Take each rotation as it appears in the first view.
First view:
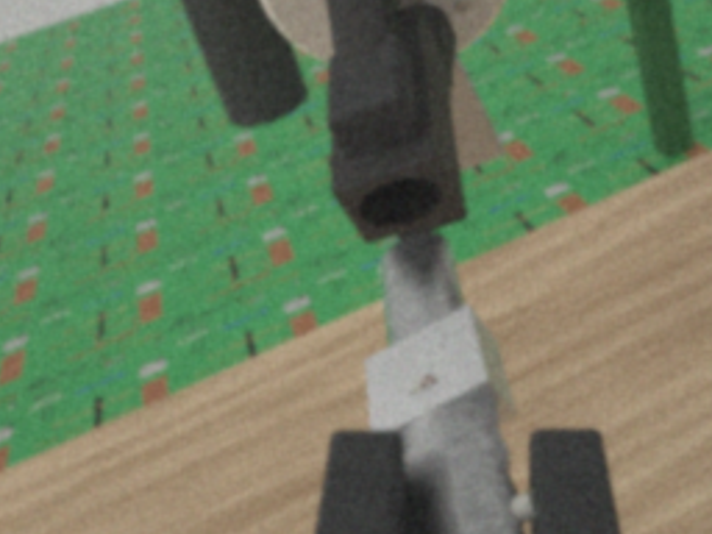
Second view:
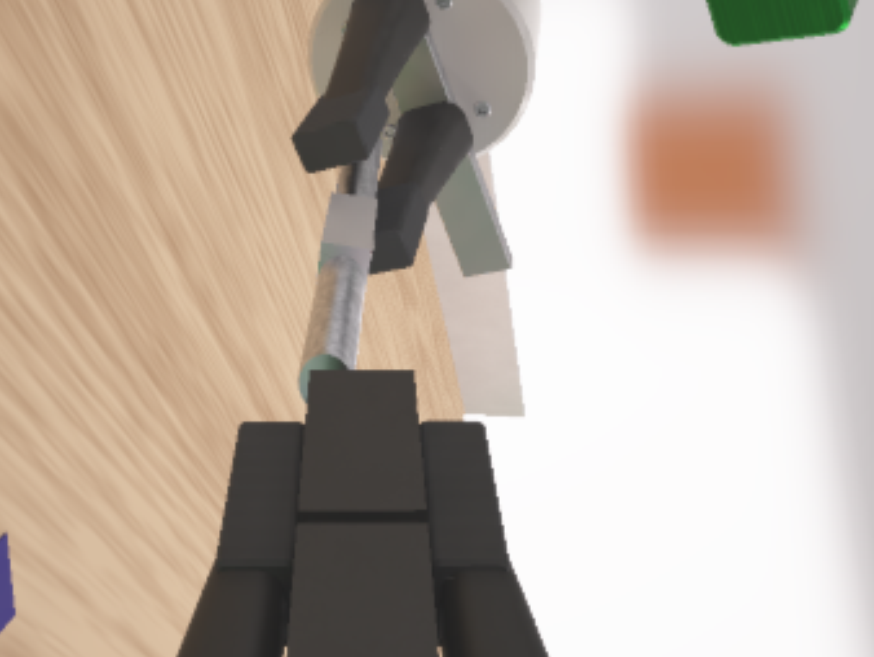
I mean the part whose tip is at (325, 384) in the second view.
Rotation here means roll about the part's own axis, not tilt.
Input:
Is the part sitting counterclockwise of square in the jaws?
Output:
Yes
